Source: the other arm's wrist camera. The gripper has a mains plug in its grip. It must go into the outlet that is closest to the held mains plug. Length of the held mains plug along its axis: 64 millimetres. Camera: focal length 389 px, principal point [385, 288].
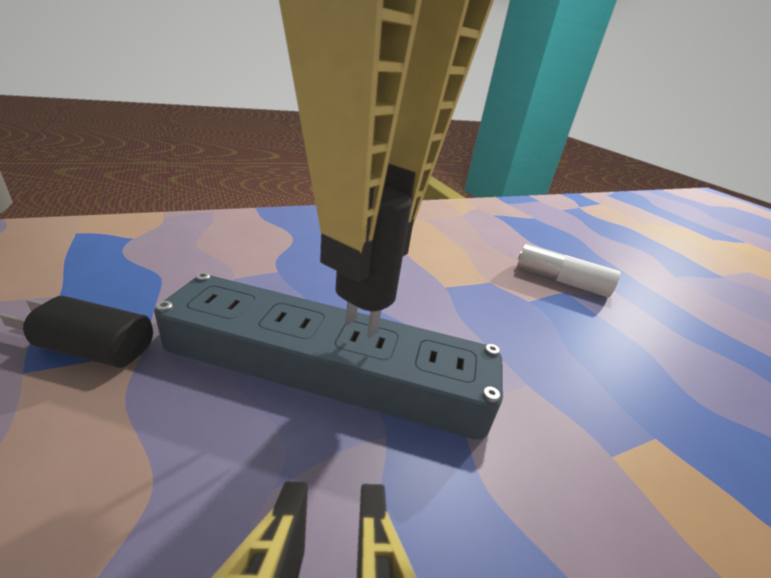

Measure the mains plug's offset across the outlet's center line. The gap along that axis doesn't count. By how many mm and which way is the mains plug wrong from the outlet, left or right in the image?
3.3 mm left

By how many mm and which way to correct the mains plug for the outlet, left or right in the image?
3.3 mm right

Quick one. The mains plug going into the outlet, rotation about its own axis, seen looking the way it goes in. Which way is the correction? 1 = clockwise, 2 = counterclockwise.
2

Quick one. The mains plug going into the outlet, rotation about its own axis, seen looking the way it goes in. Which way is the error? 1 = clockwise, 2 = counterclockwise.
1

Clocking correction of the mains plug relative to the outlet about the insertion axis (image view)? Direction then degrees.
CCW 22 deg

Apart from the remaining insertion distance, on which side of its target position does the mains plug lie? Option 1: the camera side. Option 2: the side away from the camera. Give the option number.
1

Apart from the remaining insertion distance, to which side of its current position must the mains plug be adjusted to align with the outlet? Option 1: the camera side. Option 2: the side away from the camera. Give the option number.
2
